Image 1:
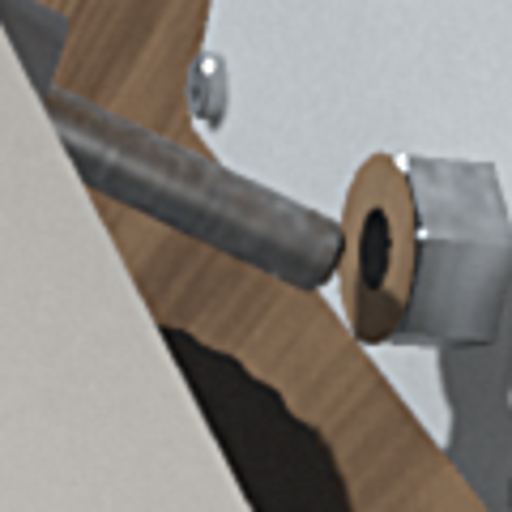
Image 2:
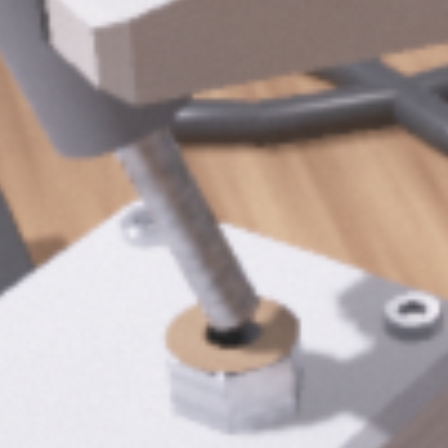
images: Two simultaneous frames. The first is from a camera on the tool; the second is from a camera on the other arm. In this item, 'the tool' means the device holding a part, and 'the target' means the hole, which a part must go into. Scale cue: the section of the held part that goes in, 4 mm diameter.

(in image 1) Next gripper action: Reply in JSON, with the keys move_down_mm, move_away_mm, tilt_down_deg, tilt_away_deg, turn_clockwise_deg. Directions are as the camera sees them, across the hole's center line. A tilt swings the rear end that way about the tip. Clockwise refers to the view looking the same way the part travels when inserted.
{"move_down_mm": -0.9, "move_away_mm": -0.8, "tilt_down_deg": 20, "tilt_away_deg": -4, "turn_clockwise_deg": 0}
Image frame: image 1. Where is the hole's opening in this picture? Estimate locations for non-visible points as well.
(375, 248)
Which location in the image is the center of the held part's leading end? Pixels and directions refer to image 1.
(331, 261)
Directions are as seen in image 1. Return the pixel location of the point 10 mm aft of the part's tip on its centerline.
(159, 178)
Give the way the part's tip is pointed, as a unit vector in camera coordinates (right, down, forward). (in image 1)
[0.90, 0.44, 0.05]
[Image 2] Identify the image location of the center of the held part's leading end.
(238, 317)
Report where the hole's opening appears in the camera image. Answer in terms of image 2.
(232, 332)
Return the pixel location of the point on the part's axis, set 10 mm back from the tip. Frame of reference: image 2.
(177, 205)
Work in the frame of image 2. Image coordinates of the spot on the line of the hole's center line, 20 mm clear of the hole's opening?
(207, 88)
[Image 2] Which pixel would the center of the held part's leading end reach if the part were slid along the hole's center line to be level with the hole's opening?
(240, 340)
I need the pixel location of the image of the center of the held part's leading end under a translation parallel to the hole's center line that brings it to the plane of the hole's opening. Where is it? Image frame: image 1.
(368, 264)
